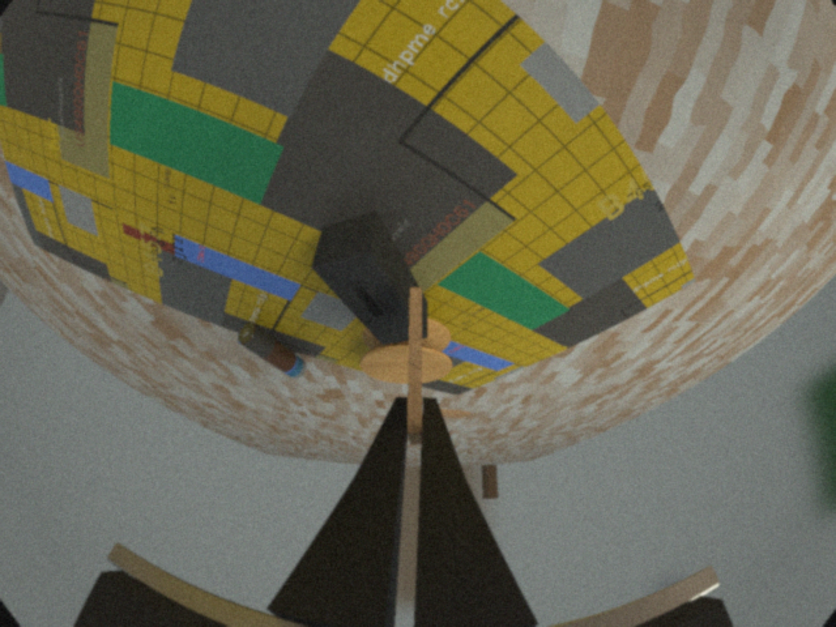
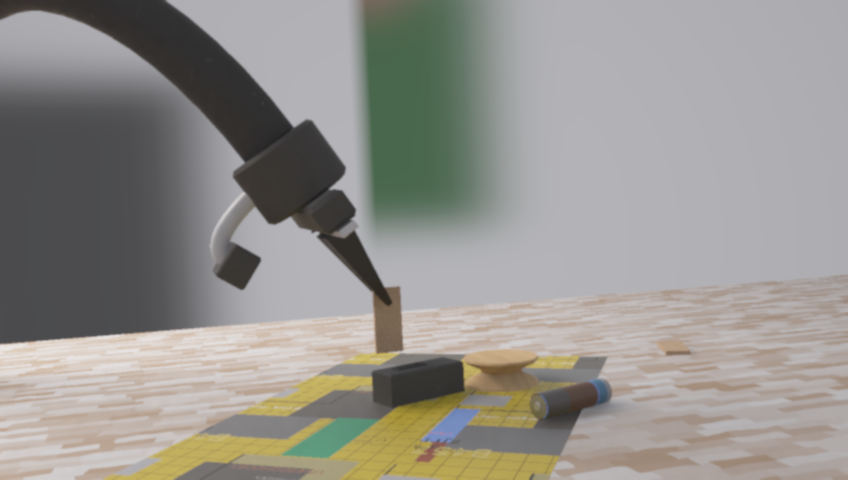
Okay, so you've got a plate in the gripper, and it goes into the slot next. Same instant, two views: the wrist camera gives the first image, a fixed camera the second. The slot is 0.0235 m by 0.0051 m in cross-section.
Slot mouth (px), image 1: [368, 303]
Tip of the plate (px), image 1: [416, 304]
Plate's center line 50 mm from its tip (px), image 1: [415, 431]
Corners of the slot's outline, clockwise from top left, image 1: [351, 289], [361, 286], [384, 315], [375, 317]
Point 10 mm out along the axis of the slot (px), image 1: [366, 322]
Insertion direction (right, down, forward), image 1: [0.00, -0.83, 0.55]
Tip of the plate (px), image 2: [389, 352]
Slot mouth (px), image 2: [409, 364]
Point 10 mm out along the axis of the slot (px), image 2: [408, 352]
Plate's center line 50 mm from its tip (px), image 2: [386, 290]
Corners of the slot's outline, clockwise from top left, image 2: [395, 366], [419, 362], [423, 363], [399, 367]
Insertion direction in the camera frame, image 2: [0.05, 1.00, 0.04]
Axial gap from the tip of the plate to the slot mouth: 7.7 mm
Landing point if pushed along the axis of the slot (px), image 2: [389, 361]
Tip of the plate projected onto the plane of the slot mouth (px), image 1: [416, 289]
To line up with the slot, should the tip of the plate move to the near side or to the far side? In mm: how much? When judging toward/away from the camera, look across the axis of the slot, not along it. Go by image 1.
Far side, 12.5 mm
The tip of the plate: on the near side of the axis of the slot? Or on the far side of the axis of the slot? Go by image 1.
Near side
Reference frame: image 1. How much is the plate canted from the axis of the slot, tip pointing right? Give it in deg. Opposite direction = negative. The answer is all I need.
0.0
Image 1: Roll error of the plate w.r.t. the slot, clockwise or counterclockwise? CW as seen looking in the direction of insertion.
Clockwise
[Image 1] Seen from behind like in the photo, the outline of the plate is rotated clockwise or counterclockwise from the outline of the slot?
clockwise
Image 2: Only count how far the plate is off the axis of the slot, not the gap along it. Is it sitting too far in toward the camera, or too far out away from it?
Too far out away from it
